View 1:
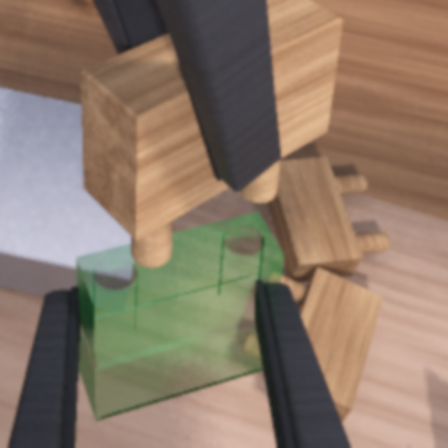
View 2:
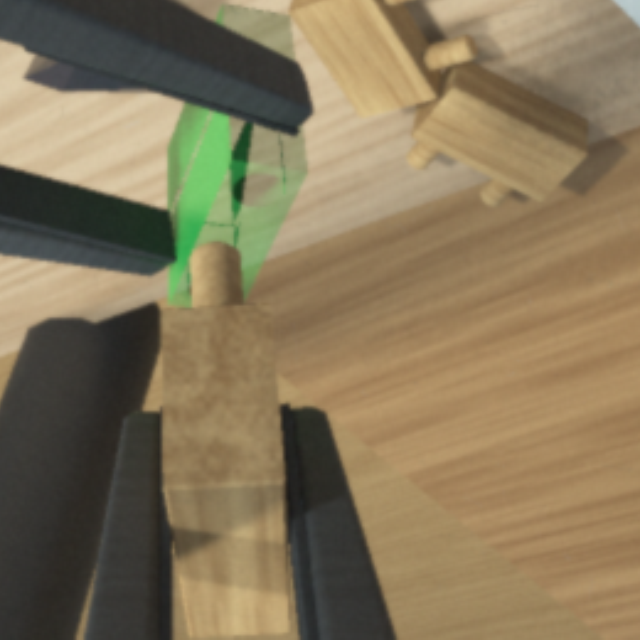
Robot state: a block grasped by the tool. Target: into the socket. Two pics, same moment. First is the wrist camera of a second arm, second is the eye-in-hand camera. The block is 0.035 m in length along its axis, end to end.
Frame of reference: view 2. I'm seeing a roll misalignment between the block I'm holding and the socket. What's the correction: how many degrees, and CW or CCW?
19° CW
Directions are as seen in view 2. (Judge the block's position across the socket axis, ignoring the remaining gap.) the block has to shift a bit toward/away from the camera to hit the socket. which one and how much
toward, 3.1 mm
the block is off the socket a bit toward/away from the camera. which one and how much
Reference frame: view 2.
away, 3.1 mm
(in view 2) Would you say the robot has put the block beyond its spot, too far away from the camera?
Yes
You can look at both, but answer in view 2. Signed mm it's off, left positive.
2.4 mm
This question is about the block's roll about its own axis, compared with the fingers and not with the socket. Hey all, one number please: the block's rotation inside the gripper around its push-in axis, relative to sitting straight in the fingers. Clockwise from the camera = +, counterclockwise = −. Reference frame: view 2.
-3°
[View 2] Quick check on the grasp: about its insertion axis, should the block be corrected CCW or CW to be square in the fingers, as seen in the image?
CW
